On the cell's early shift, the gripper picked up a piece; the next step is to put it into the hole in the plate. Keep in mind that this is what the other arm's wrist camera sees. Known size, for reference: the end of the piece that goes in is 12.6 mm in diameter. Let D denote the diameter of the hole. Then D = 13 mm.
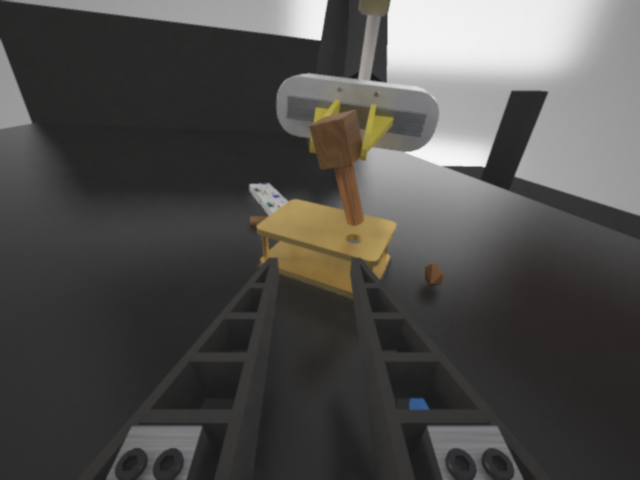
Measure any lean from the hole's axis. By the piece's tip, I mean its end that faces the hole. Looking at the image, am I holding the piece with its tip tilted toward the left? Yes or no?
No
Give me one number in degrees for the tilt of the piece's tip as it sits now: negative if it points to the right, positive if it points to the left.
-16.6°
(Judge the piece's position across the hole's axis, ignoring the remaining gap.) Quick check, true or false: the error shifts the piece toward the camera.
False
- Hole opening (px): [353, 238]
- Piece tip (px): [355, 222]
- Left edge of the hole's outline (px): [345, 237]
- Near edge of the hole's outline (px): [353, 243]
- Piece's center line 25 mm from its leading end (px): [348, 190]
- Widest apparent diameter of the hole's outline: 18 px
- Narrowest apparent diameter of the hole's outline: 9 px
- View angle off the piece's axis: 63.1°
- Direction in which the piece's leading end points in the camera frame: [0.26, 0.83, 0.50]
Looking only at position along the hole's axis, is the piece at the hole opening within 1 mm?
No
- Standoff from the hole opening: 10.9 mm
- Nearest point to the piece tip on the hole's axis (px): [355, 225]
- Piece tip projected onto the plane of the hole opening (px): [354, 235]
